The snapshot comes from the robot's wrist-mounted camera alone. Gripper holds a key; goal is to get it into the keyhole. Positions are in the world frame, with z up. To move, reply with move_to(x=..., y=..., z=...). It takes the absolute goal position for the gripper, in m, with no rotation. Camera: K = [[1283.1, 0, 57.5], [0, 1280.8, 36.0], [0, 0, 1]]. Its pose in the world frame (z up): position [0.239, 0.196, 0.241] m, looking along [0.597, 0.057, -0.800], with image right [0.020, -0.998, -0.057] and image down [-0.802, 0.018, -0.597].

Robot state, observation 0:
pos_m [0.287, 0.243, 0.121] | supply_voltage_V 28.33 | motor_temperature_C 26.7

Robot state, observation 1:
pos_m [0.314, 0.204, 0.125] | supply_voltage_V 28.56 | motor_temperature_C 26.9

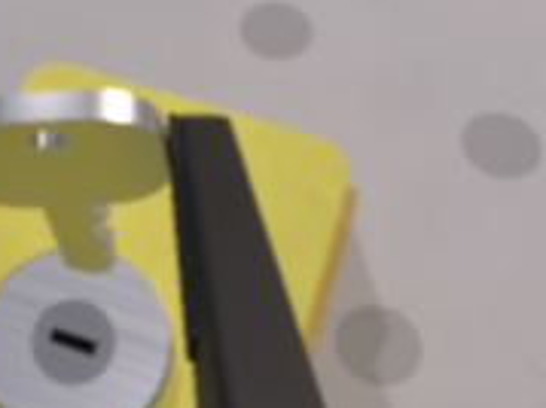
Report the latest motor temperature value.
26.9 C
